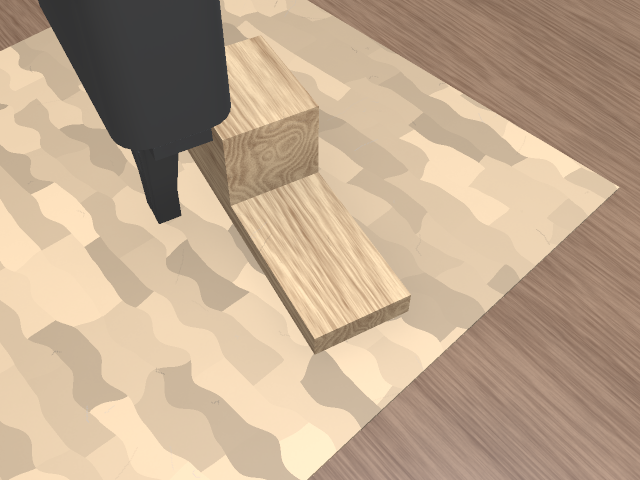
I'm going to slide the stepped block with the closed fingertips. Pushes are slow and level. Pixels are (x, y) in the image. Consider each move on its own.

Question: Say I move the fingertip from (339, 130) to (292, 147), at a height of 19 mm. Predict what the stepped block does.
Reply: It slides along with almost no turn.

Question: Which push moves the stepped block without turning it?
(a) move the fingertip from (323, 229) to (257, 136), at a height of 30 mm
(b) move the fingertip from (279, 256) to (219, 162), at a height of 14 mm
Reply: (a)

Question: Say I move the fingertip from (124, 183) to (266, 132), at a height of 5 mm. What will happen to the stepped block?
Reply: It slides, and turns clockwise by about 30° (seen from above).

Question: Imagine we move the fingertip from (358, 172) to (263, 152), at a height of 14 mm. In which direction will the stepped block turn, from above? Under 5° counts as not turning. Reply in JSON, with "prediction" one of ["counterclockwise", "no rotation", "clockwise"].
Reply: {"prediction": "counterclockwise"}

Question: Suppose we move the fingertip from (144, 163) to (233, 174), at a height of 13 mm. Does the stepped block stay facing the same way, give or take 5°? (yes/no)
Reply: yes

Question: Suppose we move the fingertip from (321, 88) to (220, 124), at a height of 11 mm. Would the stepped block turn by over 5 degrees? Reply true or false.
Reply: true

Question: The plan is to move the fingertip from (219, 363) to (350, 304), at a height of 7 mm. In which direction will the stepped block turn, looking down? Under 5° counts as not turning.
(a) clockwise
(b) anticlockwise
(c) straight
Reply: b

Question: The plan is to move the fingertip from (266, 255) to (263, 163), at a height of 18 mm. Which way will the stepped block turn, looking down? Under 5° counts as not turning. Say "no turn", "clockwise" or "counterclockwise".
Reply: no turn

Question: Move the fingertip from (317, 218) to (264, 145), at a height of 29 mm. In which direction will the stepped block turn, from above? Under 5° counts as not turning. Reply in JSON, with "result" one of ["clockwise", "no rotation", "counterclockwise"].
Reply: {"result": "no rotation"}

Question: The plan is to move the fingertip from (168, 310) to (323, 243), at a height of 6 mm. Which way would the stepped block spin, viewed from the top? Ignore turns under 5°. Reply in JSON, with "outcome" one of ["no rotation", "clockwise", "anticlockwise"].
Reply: {"outcome": "anticlockwise"}
